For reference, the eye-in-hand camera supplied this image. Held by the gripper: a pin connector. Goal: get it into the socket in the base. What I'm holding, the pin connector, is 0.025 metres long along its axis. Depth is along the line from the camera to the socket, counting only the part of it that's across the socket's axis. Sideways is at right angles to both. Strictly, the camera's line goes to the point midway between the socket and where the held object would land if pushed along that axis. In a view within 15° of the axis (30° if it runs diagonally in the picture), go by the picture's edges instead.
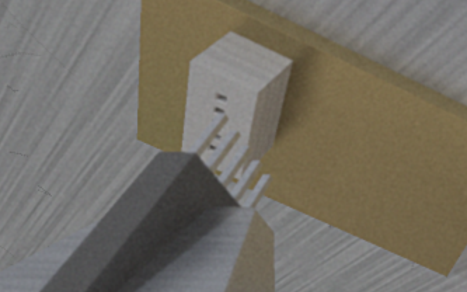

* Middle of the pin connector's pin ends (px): [247, 148]
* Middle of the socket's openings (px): [217, 125]
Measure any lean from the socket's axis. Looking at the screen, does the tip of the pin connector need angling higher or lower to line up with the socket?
Lower
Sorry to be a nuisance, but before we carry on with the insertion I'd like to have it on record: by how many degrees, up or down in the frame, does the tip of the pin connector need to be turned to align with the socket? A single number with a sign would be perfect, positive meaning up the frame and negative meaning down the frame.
-10°
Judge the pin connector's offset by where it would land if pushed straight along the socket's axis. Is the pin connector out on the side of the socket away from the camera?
No
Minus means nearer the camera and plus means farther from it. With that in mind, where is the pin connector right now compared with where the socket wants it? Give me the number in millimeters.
-16.8 mm
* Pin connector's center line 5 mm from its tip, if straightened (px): [217, 178]
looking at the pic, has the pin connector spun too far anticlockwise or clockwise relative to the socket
anticlockwise
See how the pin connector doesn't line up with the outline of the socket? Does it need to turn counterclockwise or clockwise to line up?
clockwise
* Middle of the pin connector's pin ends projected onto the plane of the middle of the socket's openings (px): [292, 102]
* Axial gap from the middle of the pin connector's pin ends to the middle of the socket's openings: 9.0 mm
